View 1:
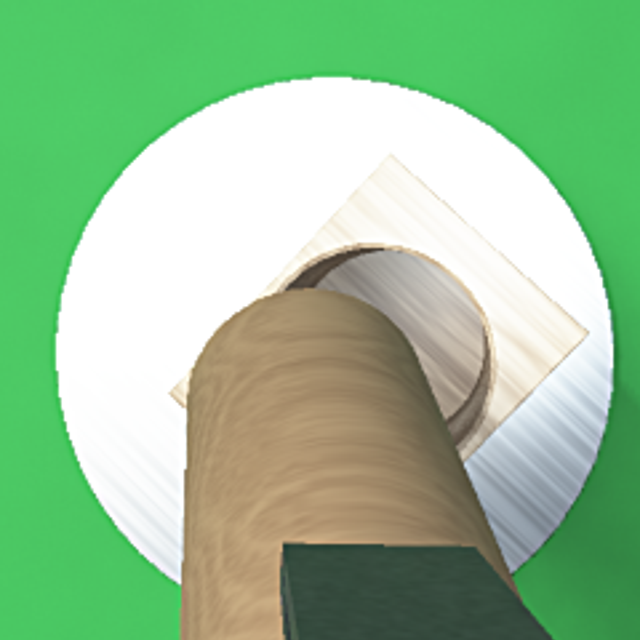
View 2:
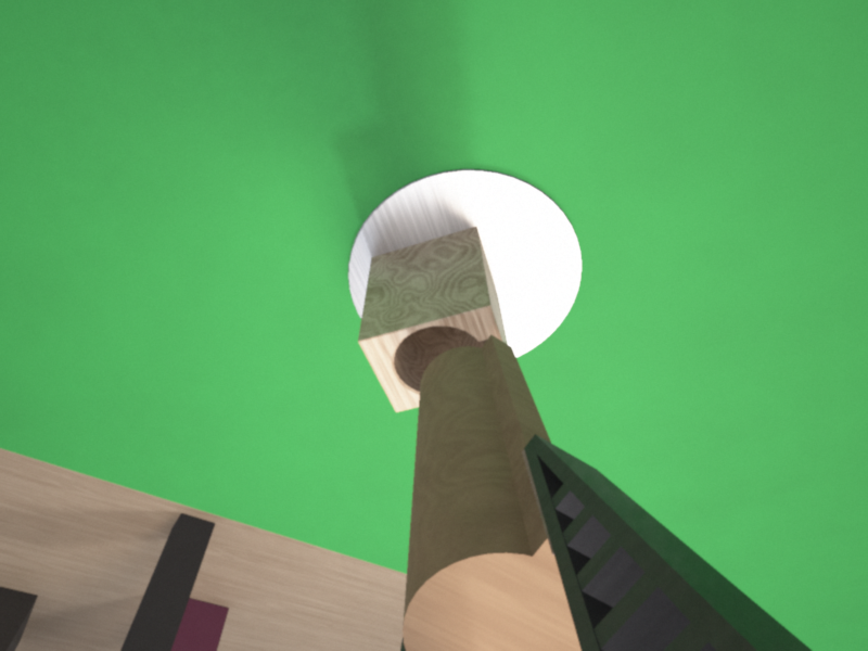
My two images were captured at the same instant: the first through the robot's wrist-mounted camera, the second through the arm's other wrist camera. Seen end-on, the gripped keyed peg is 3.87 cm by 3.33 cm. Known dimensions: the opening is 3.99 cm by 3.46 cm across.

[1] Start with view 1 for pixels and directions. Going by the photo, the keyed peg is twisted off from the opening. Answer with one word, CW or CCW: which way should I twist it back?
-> CW
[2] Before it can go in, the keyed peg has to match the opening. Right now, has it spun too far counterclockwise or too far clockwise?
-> counterclockwise
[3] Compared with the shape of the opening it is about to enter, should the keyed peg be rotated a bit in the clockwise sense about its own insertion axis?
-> Yes
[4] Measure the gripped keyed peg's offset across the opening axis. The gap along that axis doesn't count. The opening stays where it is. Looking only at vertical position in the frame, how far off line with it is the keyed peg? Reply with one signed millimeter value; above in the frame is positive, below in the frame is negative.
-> -4.3 mm
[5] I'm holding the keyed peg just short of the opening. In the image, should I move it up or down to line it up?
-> up
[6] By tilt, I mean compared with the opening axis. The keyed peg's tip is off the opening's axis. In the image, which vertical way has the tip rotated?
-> Up
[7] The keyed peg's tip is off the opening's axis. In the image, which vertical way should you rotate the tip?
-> Down
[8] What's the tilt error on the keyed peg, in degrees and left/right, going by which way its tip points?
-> 10° left
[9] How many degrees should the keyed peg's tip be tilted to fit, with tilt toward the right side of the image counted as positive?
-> 10°
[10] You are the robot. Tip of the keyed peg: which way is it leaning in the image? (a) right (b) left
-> b
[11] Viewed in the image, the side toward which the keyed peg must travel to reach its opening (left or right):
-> Right
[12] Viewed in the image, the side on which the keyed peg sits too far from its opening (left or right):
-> Left
